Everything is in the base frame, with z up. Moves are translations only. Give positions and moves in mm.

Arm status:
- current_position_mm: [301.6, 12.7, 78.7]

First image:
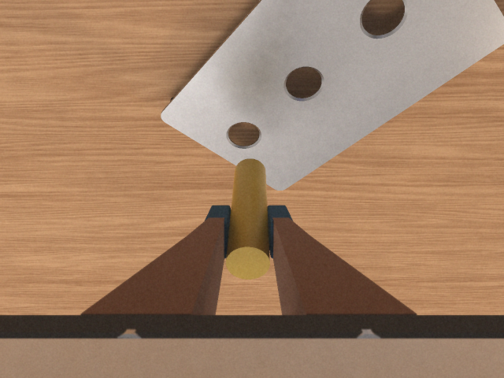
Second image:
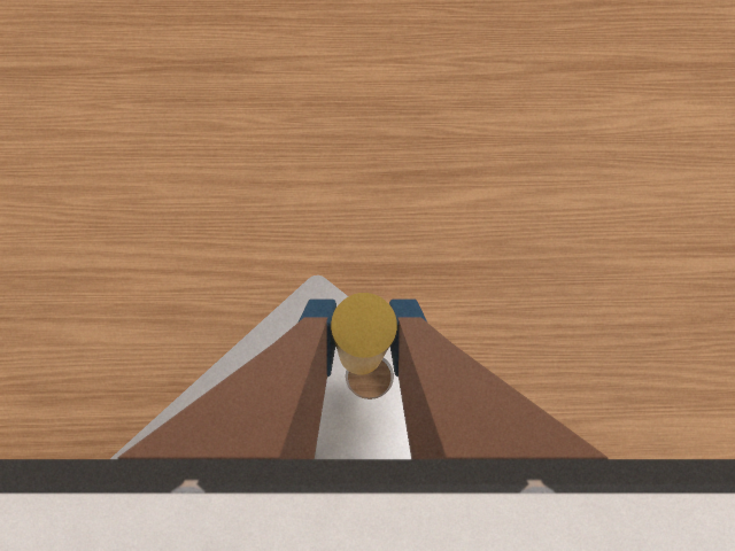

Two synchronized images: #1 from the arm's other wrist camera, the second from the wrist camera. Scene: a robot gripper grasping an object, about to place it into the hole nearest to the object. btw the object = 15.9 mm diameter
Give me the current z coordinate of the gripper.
78.7
